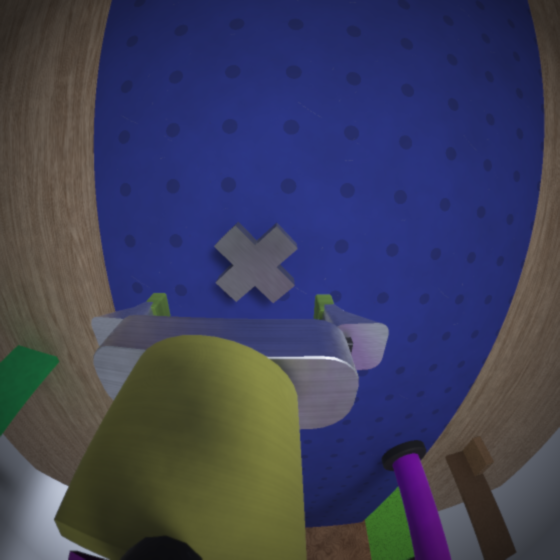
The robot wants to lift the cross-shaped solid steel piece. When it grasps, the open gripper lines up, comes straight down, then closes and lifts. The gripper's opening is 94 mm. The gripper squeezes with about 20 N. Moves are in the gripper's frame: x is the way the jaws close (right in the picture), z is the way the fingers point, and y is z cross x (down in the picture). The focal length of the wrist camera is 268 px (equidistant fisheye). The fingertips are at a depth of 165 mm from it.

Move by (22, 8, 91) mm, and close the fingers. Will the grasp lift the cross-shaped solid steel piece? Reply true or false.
false

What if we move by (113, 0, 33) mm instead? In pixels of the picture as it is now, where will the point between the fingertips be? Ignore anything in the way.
(392, 284)

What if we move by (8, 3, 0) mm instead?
(251, 310)

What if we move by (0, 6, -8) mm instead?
(237, 321)

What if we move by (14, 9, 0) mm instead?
(261, 319)
